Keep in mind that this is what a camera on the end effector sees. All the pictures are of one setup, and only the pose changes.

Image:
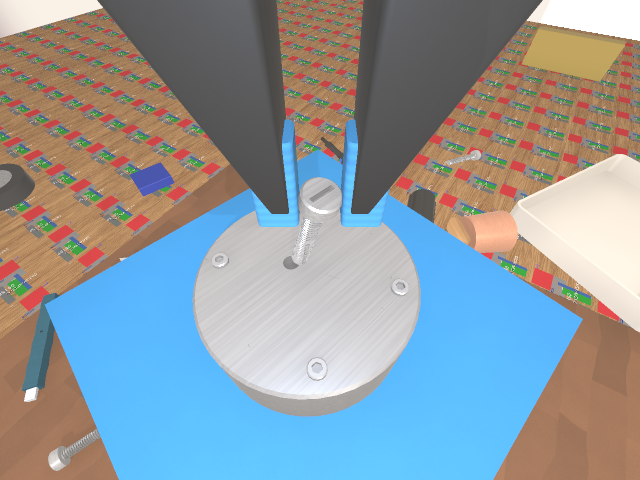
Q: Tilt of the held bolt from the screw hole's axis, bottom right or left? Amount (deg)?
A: 10.0° left
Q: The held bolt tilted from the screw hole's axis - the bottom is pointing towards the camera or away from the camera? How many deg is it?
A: 12.1° away
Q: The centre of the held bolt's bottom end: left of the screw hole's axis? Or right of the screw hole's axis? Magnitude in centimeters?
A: 0.3 cm right
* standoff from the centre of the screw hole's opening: 0.3 cm

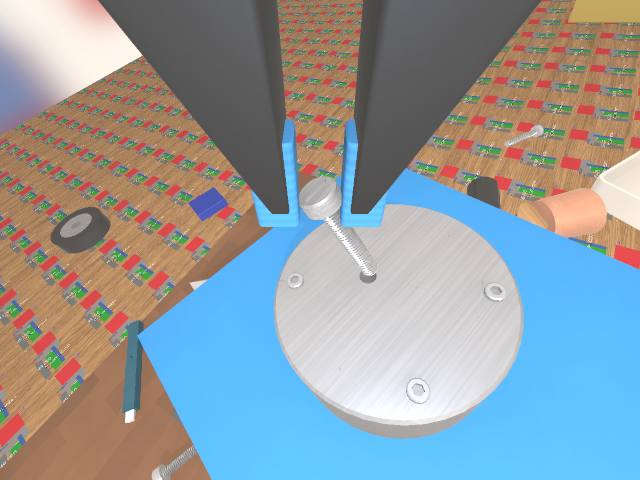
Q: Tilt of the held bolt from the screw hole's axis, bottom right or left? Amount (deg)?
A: 17.2° right
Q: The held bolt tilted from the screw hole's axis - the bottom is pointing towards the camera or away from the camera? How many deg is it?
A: 1.1° towards
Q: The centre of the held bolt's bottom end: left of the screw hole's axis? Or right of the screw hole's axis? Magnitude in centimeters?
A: 0.1 cm right
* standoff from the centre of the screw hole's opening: 0.4 cm

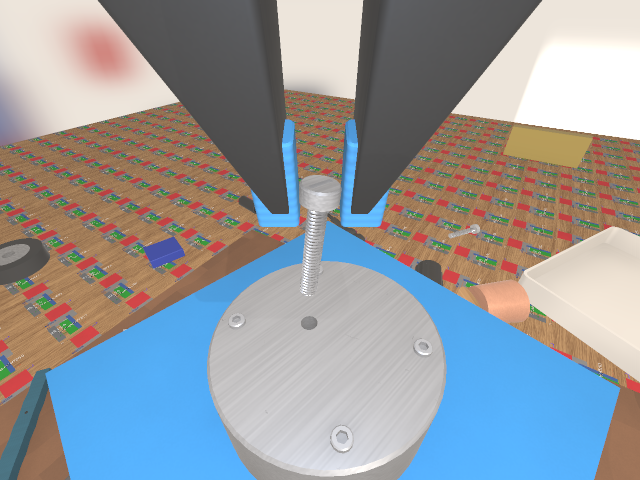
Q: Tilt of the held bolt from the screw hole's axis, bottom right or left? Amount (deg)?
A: 6.4° left
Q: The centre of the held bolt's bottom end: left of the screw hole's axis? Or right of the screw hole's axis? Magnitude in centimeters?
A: 0.0 cm
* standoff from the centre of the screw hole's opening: 1.6 cm

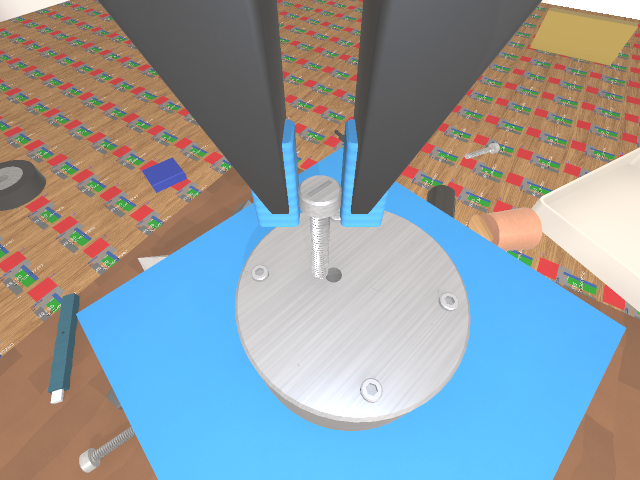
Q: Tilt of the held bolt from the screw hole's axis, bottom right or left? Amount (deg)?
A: 0.3° left
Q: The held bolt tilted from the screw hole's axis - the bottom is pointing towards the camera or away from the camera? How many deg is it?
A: 2.1° towards
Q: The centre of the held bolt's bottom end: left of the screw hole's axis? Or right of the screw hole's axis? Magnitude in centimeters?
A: 0.5 cm left
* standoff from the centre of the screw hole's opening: 0.2 cm
